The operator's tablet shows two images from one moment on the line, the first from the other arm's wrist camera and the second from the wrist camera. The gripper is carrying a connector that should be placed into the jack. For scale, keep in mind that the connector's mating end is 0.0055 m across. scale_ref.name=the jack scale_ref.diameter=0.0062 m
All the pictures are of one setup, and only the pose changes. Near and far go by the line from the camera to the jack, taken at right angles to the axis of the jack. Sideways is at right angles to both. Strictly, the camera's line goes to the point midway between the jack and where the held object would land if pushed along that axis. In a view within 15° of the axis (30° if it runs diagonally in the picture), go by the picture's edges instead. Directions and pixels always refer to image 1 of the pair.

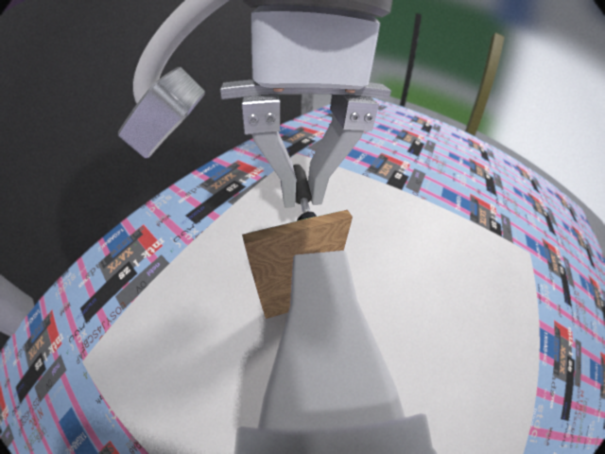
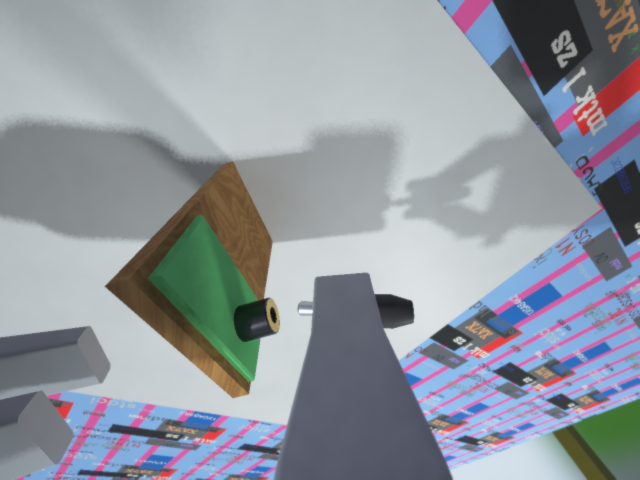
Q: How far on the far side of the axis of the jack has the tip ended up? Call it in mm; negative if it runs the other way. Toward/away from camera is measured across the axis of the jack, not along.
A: +4.5

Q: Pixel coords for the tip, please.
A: (306, 212)

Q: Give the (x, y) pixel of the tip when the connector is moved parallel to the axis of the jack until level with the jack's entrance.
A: (311, 221)

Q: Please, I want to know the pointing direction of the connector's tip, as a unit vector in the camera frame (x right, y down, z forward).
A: [0.18, 0.86, -0.47]

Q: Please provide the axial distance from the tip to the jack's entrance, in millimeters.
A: 8.8 mm

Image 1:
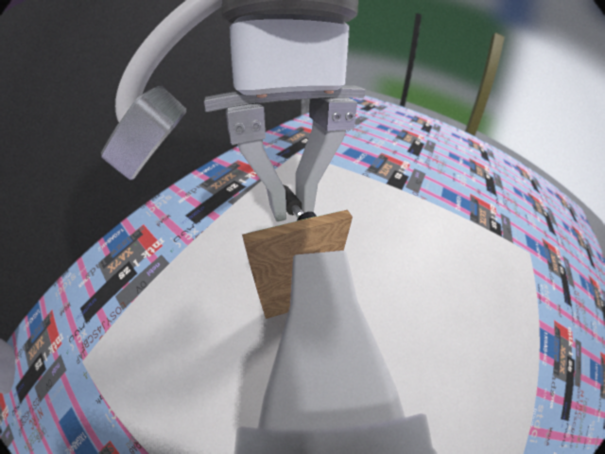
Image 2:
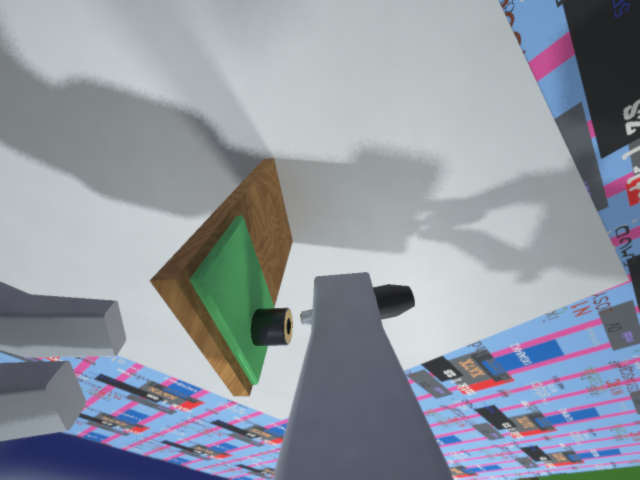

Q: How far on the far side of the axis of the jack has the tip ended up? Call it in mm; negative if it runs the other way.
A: +0.9

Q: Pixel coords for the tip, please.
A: (301, 216)

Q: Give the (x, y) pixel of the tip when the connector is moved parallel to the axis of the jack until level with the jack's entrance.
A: (303, 221)

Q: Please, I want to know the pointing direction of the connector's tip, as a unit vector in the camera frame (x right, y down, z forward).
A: [0.41, 0.56, -0.72]

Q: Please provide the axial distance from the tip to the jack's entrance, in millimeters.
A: 4.9 mm
